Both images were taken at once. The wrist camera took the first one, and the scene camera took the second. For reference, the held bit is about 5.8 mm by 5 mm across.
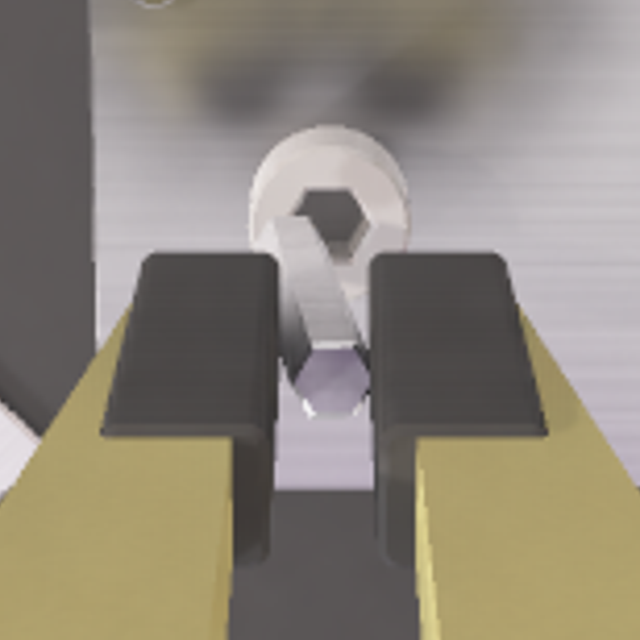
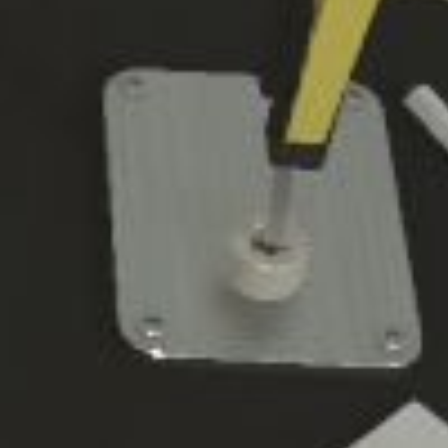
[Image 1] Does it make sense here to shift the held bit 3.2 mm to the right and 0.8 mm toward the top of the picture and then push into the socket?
Not yet. Tilt the held bit's rear end 5.2° to the left, pivoting on its tip. Then make that move, and slide it straight in.

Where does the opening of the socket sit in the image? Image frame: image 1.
[329, 226]

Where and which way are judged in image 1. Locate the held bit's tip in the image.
[289, 246]

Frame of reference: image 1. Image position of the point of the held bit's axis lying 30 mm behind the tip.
[324, 352]

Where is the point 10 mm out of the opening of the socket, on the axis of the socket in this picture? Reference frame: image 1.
[330, 258]

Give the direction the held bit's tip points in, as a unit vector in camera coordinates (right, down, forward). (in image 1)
[-0.09, -0.25, 0.96]

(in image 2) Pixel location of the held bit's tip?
[278, 238]

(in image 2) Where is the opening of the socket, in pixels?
[268, 238]

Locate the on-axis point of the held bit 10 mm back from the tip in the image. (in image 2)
[286, 191]

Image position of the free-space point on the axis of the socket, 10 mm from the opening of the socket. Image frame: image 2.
[278, 195]

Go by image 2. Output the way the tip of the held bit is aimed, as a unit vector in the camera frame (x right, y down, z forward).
[-0.03, 0.81, 0.59]

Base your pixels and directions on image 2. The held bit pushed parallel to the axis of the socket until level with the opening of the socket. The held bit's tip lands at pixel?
[275, 252]

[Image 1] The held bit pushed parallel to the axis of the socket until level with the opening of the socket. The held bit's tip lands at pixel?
[289, 236]
